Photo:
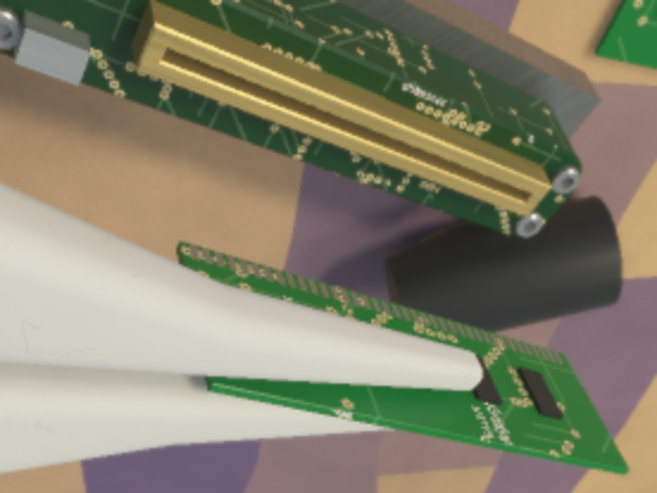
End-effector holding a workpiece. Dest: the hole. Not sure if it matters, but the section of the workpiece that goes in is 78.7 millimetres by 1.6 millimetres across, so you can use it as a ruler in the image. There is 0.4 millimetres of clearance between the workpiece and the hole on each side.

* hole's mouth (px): (371, 136)
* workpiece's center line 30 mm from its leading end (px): (450, 434)
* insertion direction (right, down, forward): [-0.25, -0.82, 0.51]
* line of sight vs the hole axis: 39 degrees
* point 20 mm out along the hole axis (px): (397, 209)
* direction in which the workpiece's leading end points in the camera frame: [-0.29, -0.75, 0.59]
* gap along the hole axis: 35.6 mm
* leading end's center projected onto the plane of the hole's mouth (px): (351, 172)
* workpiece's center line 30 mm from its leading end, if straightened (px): (442, 448)
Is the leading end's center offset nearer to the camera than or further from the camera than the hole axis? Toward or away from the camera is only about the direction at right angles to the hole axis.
further
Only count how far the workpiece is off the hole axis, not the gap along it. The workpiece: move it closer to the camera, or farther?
Closer
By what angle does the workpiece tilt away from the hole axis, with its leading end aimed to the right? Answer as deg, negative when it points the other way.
-4
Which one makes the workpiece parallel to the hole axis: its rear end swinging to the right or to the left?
left
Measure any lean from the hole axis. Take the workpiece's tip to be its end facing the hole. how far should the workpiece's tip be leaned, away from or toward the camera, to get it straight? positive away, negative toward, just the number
-5°
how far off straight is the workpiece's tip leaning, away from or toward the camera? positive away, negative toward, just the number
+5°
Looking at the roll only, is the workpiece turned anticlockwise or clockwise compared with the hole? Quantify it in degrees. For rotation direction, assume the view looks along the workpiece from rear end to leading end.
0 degrees
